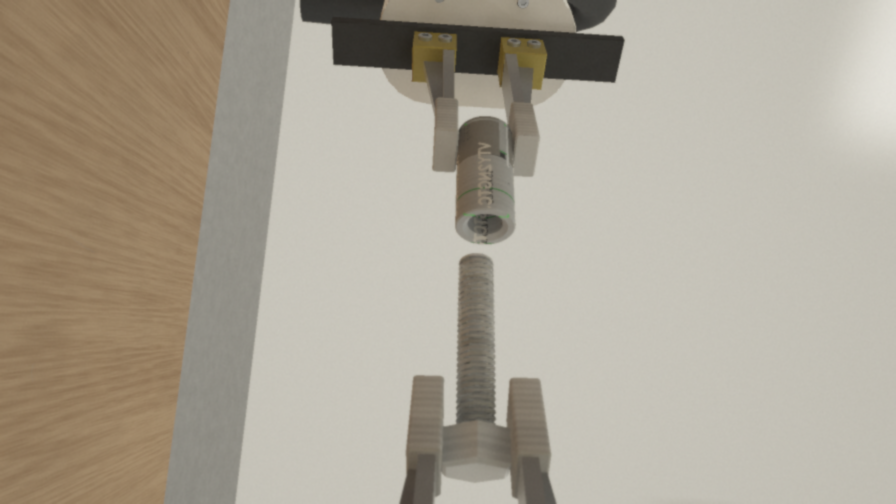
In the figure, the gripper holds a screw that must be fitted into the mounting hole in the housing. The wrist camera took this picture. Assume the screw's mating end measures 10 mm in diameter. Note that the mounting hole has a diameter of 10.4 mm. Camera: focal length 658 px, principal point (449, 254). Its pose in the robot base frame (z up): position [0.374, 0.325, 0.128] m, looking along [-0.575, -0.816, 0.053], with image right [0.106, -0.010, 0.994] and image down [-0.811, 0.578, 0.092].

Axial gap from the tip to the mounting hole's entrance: 12.5 mm
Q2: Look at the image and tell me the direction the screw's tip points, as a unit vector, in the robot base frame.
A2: [0.34, -0.94, -0.02]
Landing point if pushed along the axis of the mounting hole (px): (476, 226)
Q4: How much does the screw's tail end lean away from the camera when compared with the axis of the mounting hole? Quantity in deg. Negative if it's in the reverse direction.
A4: 0
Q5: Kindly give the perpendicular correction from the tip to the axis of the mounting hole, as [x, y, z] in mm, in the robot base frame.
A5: [-0.4, -0.2, 2.7]
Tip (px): (476, 262)
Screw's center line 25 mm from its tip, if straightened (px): (476, 342)
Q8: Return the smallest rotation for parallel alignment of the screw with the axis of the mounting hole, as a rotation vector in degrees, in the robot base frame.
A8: [0, 0, 0]
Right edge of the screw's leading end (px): (493, 262)
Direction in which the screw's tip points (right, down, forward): [0.02, -0.82, 0.57]
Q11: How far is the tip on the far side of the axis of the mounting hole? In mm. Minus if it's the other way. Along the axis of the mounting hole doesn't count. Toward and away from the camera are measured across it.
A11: -0.8
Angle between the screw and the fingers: 25°
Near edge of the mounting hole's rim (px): (485, 217)
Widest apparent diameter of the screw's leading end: 34 px
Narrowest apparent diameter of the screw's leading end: 19 px
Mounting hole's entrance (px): (485, 227)
